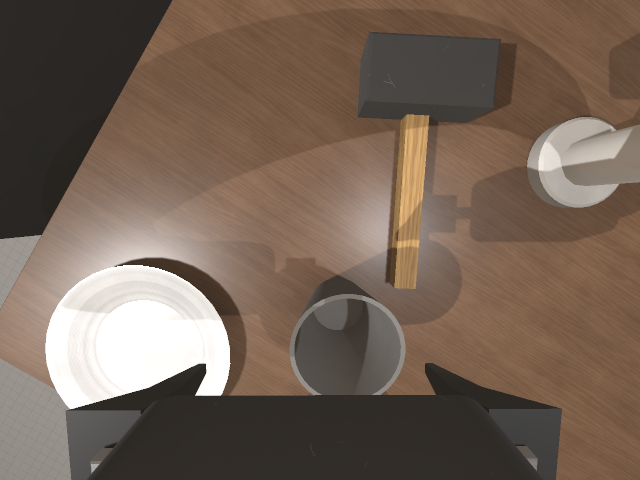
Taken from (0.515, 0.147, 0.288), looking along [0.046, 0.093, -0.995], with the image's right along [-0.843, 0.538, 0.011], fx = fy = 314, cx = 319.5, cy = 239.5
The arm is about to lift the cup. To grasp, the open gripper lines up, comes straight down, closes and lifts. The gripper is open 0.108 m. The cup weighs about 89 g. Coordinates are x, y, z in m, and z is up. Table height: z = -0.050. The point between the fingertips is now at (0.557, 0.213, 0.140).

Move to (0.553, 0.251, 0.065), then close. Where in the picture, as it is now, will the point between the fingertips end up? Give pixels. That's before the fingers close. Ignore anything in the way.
(349, 354)

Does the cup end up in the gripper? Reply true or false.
false

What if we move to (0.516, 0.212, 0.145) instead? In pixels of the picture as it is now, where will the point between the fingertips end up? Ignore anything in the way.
(388, 325)

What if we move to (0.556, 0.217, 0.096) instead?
(322, 336)

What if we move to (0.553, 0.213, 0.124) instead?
(323, 348)

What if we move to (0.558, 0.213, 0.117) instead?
(314, 348)
